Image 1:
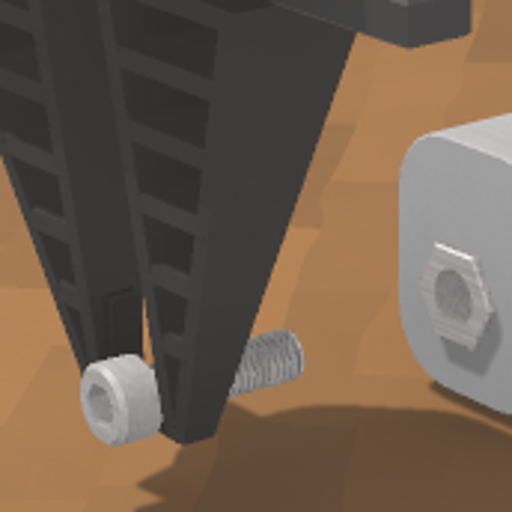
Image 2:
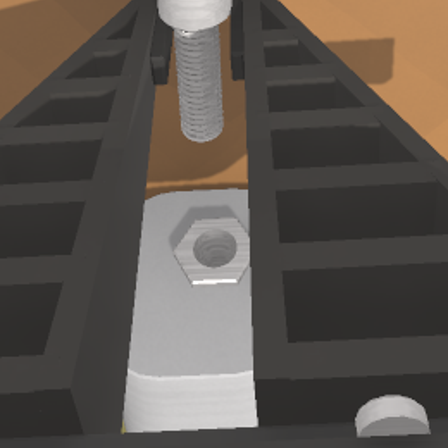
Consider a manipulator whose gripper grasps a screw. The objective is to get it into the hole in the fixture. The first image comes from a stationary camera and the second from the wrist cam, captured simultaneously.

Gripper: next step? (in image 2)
Move the screw 1.3 mm toward the viewer. Then slide it straight in.
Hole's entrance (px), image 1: [453, 297]
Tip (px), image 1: [290, 353]
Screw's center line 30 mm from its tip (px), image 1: [119, 401]
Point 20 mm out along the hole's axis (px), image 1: [351, 327]
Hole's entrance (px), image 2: [215, 247]
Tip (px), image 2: [202, 127]
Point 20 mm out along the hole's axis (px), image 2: [207, 178]
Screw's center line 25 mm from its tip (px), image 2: [195, 17]
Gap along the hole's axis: 31.7 mm
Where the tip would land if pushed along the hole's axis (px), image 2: [214, 242]
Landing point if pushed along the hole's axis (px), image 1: [453, 305]
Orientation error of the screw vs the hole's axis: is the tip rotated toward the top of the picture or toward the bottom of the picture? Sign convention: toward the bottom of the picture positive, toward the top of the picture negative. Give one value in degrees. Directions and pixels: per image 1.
1
